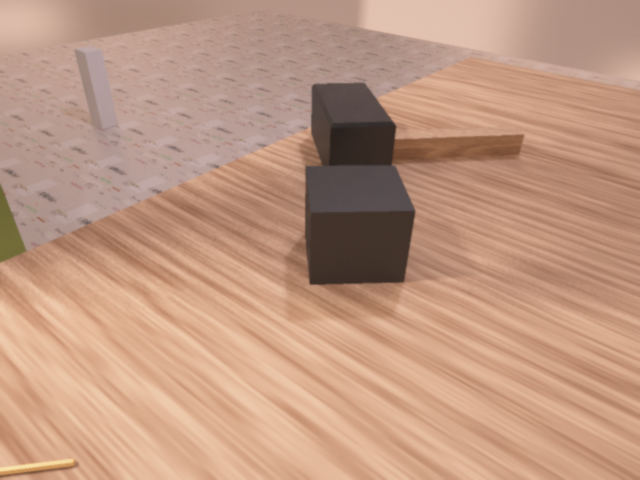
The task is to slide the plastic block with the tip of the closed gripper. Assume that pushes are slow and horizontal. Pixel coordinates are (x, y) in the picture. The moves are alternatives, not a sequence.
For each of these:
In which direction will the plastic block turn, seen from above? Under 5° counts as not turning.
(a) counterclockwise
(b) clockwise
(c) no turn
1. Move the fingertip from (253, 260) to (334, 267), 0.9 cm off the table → a
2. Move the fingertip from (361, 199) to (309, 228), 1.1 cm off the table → a
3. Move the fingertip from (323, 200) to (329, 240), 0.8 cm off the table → a
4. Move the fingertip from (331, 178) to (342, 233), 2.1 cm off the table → a
